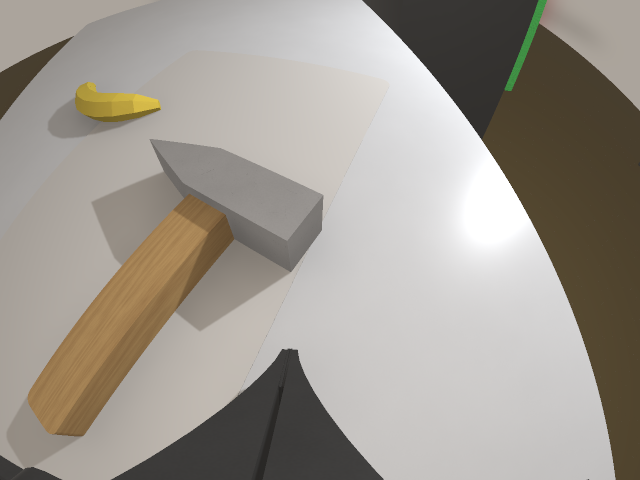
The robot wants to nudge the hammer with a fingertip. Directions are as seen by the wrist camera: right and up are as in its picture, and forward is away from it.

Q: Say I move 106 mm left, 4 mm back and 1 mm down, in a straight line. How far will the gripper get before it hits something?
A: About 75 mm

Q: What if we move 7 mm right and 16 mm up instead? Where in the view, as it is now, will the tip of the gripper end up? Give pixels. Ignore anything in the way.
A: (305, 326)
